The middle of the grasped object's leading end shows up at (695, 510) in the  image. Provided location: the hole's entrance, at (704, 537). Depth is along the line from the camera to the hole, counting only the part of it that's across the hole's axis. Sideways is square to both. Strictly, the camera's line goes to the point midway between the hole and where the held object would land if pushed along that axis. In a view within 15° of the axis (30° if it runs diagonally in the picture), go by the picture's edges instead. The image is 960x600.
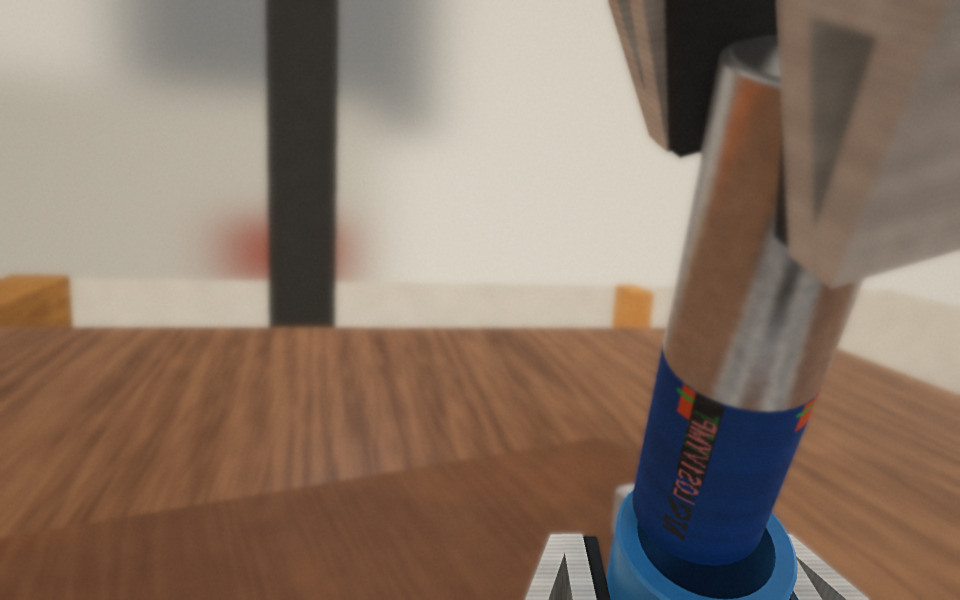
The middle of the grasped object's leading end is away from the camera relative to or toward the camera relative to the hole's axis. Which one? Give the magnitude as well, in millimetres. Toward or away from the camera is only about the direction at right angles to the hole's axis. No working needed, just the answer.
2.2 mm away
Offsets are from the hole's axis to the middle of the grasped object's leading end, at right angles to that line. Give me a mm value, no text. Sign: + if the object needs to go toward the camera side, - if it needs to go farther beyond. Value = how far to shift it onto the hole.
2.2
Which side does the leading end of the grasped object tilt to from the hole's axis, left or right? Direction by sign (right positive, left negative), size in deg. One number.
-1
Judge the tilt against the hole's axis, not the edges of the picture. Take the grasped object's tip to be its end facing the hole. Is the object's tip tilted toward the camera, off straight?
No.
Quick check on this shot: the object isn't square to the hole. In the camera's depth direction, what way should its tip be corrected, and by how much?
Toward the camera, 2°
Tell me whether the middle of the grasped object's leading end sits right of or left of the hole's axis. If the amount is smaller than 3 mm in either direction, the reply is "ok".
ok
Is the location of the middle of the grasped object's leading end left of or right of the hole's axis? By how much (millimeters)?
1.7 mm left
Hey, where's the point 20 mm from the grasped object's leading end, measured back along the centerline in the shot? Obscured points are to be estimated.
(734, 379)
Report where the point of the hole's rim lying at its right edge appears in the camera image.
(775, 564)
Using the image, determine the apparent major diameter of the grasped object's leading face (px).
136
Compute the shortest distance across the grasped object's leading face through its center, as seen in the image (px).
98
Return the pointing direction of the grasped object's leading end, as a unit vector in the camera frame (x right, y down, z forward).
[0.01, 0.81, 0.58]
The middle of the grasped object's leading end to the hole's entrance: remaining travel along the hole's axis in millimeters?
1.2 mm
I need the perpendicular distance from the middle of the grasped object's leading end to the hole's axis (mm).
2.8
